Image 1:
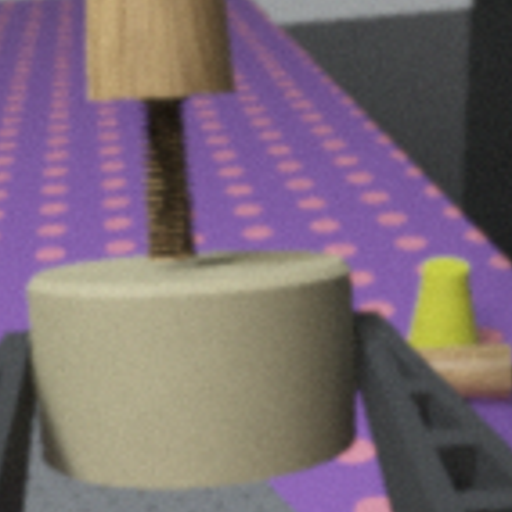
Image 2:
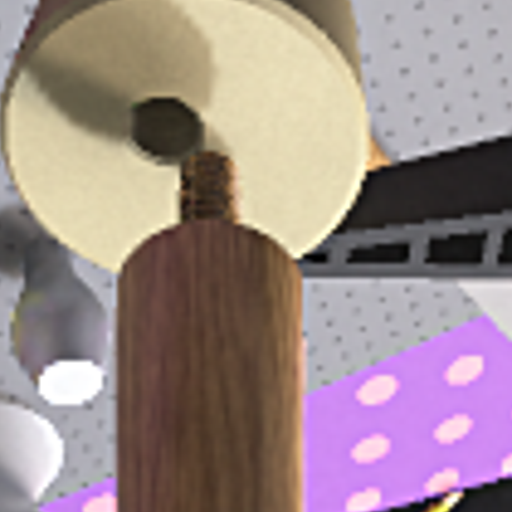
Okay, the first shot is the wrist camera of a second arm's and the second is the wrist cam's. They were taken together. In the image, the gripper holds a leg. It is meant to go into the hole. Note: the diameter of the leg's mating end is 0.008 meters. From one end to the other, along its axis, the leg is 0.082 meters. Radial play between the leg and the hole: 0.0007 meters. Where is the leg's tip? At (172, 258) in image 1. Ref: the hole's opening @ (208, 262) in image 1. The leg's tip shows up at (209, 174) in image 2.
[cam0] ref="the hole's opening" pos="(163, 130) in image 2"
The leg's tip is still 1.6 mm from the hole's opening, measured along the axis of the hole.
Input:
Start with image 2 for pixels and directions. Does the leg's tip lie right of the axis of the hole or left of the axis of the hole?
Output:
Right
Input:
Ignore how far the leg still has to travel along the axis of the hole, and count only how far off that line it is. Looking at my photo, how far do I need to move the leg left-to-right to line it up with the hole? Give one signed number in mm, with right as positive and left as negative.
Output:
-7 mm
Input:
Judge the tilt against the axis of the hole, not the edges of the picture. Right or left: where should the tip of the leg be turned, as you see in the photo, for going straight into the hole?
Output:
right
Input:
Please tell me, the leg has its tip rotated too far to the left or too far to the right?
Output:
Too far to the left.
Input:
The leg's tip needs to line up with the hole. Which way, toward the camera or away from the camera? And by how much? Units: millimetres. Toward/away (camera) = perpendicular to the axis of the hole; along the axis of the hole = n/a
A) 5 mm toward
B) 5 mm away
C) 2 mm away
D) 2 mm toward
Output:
A
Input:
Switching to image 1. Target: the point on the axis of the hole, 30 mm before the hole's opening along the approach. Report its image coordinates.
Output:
(197, 65)
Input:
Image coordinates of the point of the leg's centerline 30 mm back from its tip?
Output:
(159, 50)
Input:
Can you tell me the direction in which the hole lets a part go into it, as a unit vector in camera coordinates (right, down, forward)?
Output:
[0.05, 0.98, 0.17]
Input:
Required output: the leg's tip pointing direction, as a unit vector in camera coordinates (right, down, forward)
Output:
[0.05, 0.97, 0.23]
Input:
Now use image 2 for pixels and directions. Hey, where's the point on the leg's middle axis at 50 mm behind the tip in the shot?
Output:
(209, 475)
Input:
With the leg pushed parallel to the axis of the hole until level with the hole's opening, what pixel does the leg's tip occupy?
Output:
(210, 167)
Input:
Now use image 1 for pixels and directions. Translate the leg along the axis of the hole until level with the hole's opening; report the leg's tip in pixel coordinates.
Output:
(173, 268)
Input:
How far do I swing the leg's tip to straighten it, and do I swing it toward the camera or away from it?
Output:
3.2°, toward the camera
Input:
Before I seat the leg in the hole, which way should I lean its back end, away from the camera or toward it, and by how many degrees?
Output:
Away from the camera, by 3.2 degrees.
